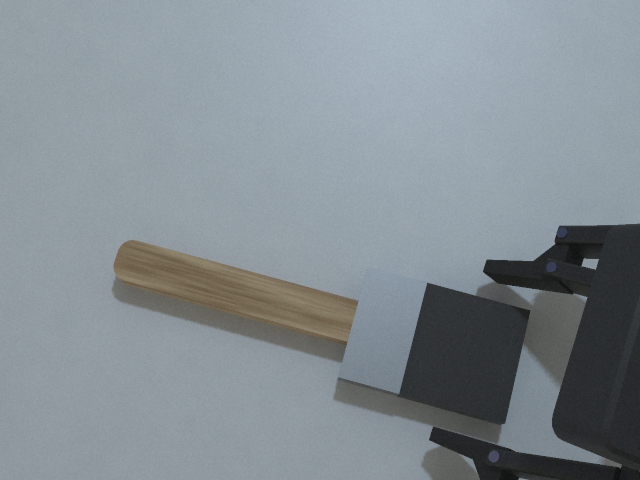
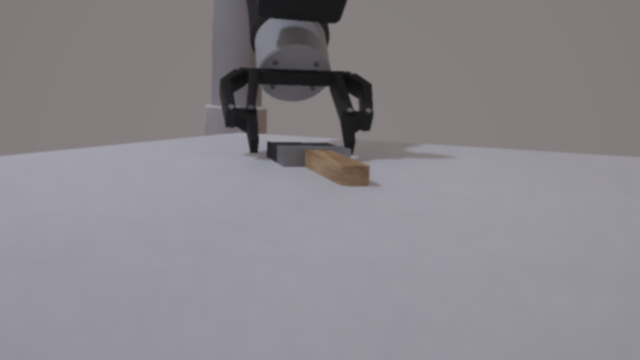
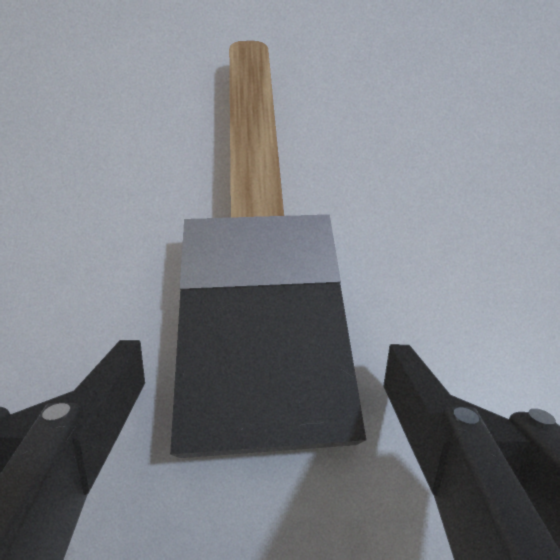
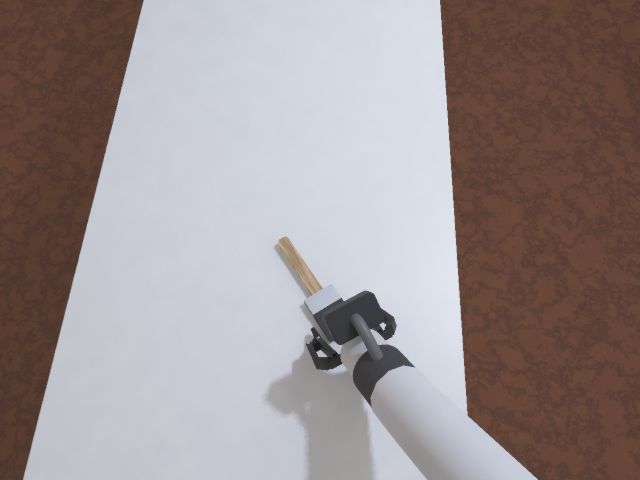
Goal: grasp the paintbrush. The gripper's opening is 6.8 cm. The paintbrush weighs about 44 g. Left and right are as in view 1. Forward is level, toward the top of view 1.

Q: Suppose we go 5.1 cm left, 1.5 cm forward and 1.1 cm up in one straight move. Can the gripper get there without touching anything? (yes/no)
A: yes
